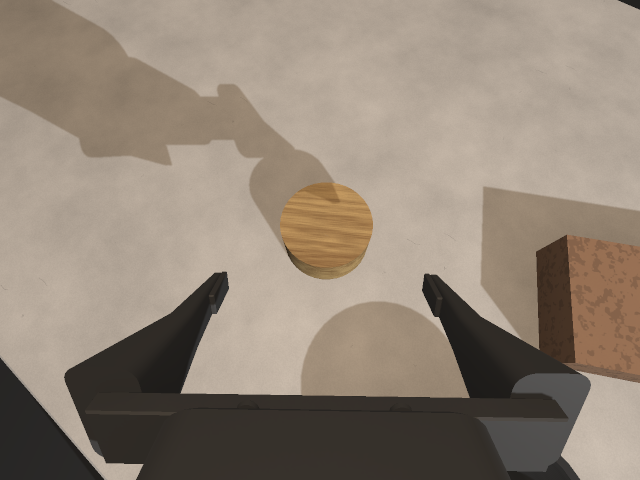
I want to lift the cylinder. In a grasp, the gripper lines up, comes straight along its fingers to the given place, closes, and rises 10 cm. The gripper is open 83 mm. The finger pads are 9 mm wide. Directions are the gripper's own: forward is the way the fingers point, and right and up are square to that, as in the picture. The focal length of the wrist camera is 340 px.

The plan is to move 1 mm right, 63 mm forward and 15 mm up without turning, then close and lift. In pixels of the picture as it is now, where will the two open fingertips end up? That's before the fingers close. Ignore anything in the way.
(255, 201) and (399, 202)

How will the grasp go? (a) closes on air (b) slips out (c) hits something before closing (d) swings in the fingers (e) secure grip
a
